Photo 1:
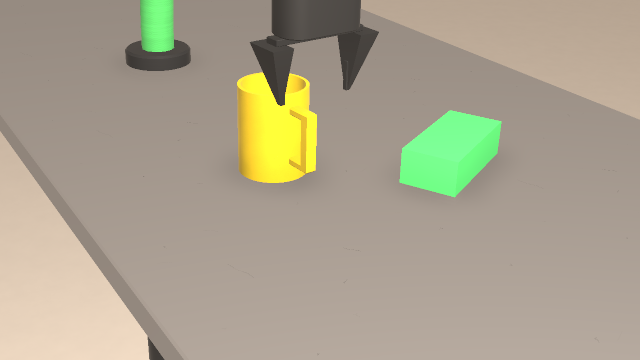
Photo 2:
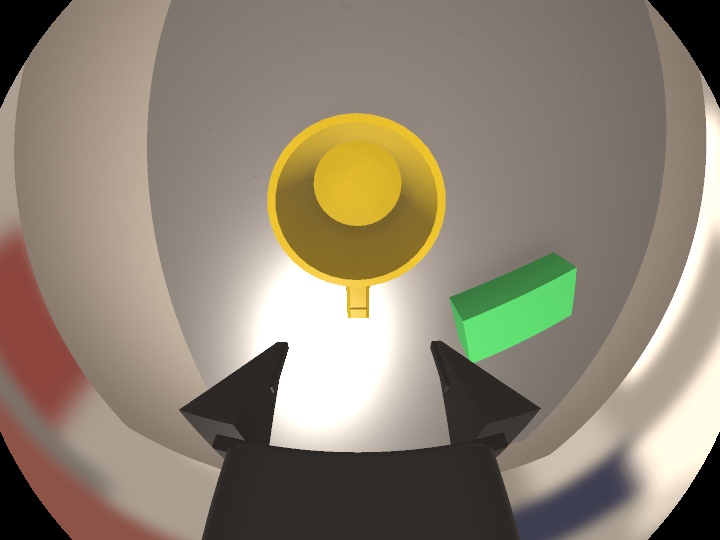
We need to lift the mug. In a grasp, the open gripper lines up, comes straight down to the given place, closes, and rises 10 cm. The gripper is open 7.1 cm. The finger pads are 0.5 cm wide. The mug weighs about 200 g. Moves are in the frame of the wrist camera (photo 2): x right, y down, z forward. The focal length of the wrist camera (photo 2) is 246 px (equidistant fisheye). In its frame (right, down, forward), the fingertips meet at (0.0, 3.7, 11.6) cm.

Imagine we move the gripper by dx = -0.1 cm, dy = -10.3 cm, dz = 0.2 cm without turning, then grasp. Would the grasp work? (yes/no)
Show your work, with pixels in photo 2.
Open fingertips: (292, 147) and (424, 147)
Their height above the table: 5.2 cm
Way in: clear.
The fingers overlap it by 4.0 cm from their tips.
Width at the pads: 6.1 cm
Once gripped, the pads press on it about 20° from head-on.
Weight: about 200 g
Center of mass: (357, 200), 3.3 cm horizontally from the middle of where it's gripped
The pads can hold that.
Answer: yes

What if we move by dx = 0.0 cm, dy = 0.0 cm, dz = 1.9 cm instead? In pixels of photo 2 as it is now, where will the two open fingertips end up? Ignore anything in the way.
(297, 334) and (421, 334)

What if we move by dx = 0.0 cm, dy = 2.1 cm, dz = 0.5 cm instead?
(293, 378) and (425, 378)

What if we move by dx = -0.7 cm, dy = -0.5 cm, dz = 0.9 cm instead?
(280, 330) and (413, 331)

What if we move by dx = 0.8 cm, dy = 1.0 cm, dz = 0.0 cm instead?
(305, 363) and (444, 360)

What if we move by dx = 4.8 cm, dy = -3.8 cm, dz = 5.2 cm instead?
(378, 269) and (473, 268)

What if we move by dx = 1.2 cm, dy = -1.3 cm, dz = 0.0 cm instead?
(310, 319) and (454, 317)

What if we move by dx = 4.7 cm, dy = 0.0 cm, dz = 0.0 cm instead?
(383, 346) and (508, 336)

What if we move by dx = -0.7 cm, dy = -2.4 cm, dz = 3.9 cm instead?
(294, 290) and (405, 290)
